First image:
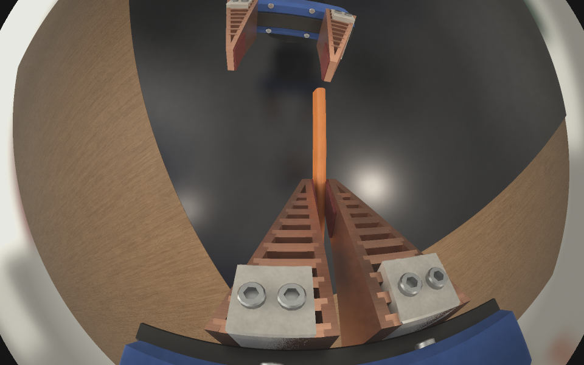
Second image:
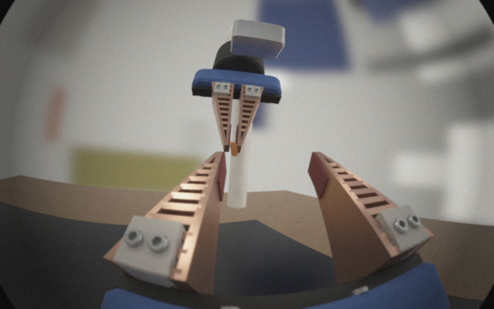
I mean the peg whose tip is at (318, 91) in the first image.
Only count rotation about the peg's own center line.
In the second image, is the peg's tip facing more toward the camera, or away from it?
Toward
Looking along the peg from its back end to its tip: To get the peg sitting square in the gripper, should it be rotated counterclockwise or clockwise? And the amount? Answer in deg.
Counterclockwise, 14 degrees
